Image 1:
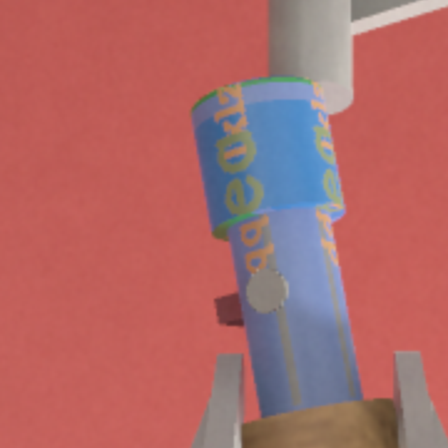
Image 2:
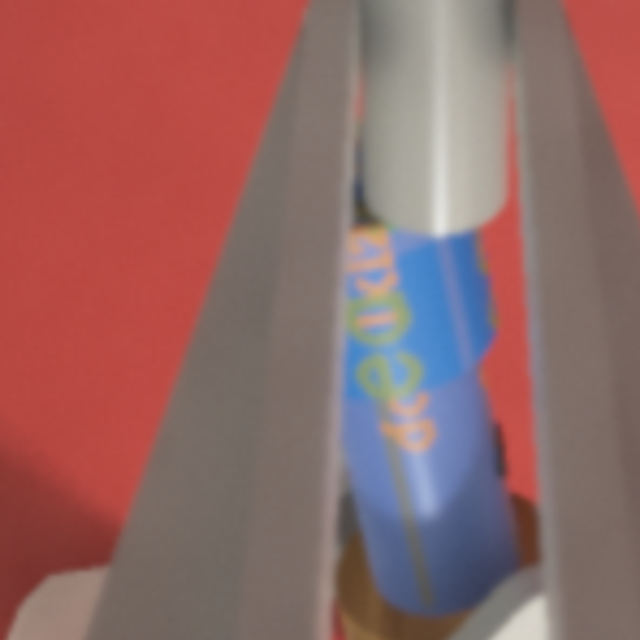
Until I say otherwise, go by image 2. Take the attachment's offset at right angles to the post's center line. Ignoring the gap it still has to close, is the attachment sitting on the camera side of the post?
No

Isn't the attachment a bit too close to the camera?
No

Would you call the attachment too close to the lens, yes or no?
No

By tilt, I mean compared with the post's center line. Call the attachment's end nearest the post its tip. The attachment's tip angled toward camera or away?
away

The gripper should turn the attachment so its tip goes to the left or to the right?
So the tip goes to the right.

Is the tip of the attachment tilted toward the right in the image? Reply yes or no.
no

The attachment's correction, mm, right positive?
6.6 mm

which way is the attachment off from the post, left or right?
left

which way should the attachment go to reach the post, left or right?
right
